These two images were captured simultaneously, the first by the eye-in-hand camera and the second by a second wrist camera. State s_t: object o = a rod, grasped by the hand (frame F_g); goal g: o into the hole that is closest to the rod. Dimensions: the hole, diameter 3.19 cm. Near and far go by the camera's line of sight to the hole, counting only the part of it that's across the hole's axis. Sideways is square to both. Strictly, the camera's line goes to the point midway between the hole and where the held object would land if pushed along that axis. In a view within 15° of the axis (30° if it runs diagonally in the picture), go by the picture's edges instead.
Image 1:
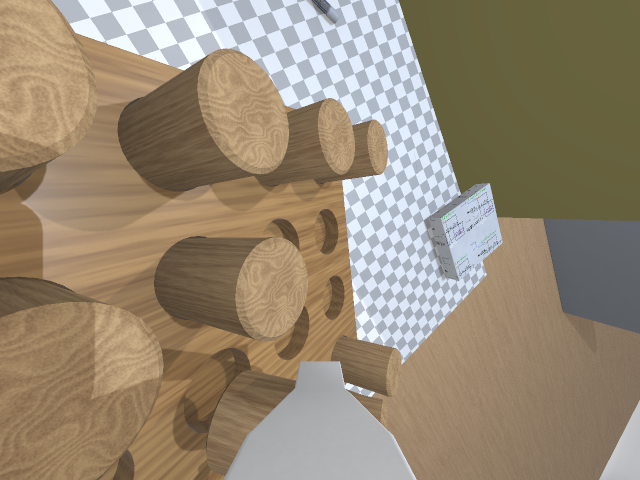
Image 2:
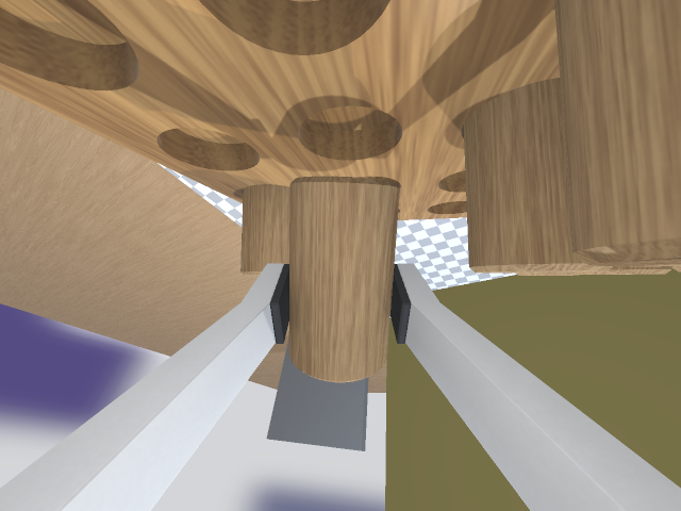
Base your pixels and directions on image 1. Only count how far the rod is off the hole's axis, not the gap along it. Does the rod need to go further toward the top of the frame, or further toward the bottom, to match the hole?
Further toward the top
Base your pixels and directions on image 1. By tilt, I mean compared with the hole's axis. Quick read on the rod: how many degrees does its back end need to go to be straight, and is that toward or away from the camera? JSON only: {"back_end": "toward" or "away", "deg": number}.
{"back_end": "toward", "deg": 13}
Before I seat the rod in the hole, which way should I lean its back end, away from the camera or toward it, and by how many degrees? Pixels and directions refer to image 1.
Toward the camera, by 13 degrees.
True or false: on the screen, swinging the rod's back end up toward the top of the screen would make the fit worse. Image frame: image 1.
True
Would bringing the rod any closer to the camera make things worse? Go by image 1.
Yes
